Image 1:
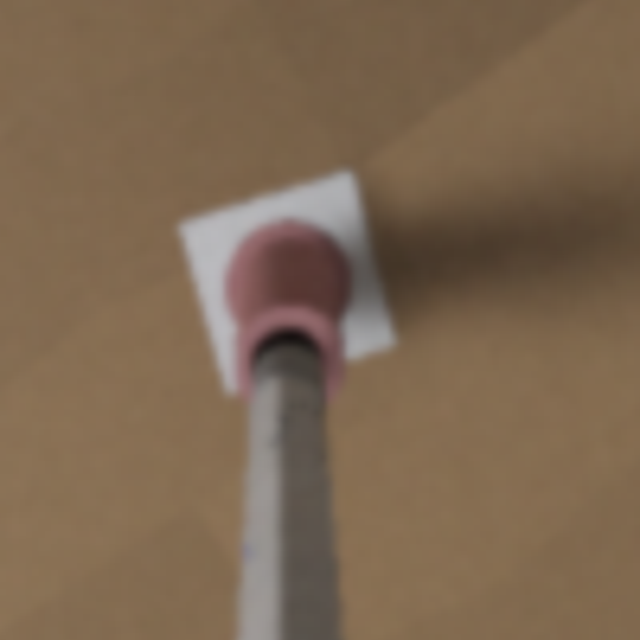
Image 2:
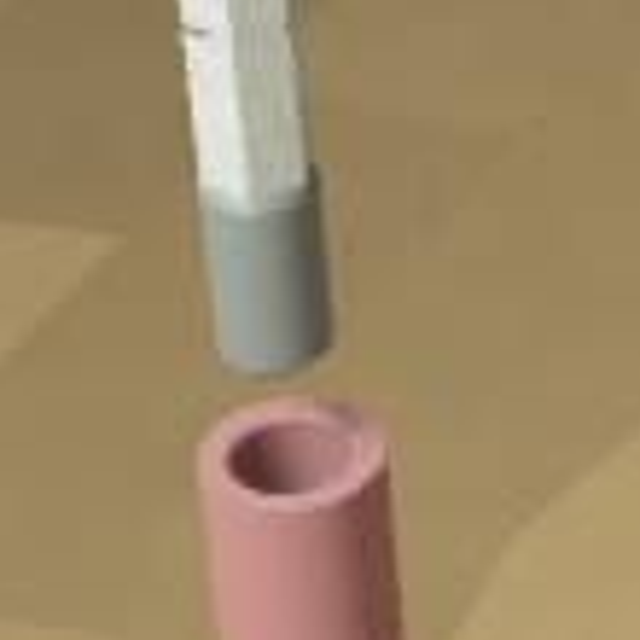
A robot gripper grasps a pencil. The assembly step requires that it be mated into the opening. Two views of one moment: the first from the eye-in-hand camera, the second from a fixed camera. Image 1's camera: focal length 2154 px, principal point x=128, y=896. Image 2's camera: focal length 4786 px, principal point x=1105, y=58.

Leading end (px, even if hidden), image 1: x=289, y=379
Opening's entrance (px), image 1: x=289, y=364
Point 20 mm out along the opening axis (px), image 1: x=289, y=408
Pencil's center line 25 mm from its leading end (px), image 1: x=289, y=439
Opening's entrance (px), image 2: x=291, y=453
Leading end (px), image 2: x=277, y=350
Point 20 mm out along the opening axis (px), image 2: x=263, y=198
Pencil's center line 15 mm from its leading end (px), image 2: x=256, y=155
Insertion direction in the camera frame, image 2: [-0.01, 0.84, 0.55]
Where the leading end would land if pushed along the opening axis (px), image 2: x=289, y=452
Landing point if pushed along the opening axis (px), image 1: x=288, y=362

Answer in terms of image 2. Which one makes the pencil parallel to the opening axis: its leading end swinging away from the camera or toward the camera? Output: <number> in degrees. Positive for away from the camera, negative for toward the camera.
0

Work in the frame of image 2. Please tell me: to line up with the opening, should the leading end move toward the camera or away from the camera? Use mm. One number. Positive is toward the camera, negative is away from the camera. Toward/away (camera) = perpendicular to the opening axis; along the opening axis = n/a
0.1

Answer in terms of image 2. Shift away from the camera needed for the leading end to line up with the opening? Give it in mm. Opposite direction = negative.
-0.1

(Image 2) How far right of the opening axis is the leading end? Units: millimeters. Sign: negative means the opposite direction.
-0.2

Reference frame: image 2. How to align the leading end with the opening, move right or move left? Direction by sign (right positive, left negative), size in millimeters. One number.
0.2

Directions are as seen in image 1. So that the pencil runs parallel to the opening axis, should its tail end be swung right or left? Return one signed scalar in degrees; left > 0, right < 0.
0
